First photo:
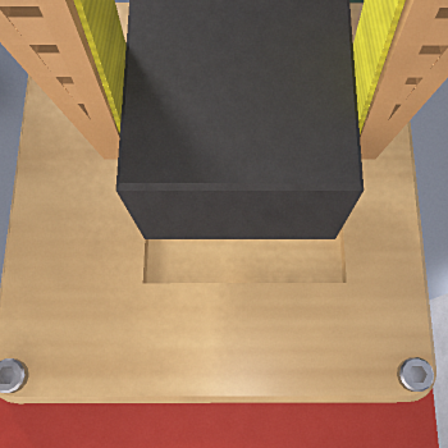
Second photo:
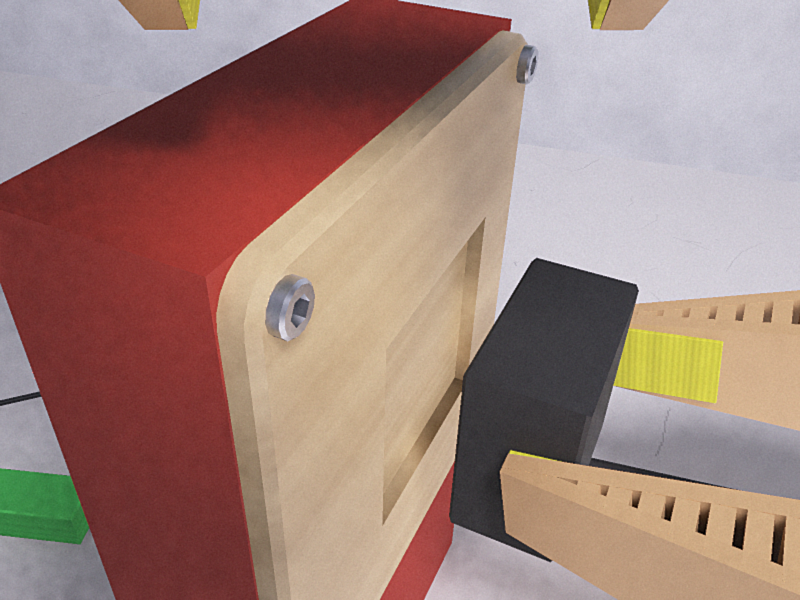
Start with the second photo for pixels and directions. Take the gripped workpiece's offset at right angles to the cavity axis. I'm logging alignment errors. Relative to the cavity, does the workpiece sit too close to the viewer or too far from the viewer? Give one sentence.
It sits too close to the viewer.

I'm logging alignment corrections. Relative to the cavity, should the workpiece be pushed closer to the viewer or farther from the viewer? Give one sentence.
It should be pushed farther from the viewer.

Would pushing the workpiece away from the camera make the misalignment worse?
No
